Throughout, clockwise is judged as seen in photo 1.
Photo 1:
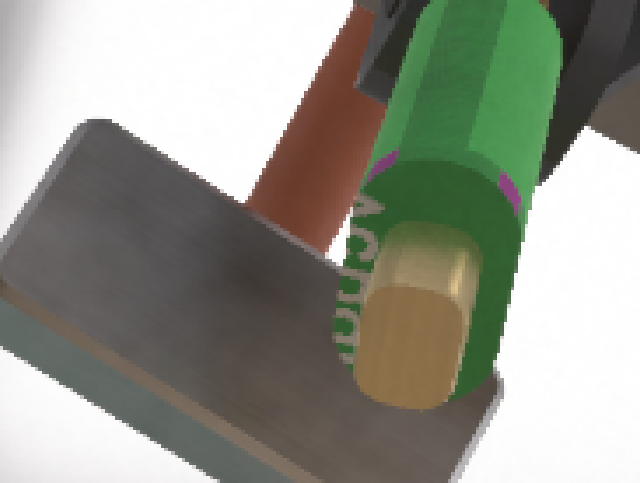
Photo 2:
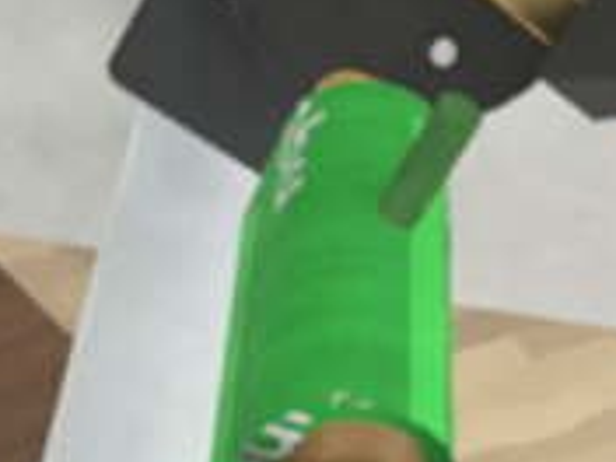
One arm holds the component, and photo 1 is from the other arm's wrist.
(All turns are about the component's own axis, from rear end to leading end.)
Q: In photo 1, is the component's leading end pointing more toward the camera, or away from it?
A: Toward

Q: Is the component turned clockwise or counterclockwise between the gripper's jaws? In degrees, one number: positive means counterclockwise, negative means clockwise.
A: 19

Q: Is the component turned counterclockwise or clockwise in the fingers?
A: Counterclockwise
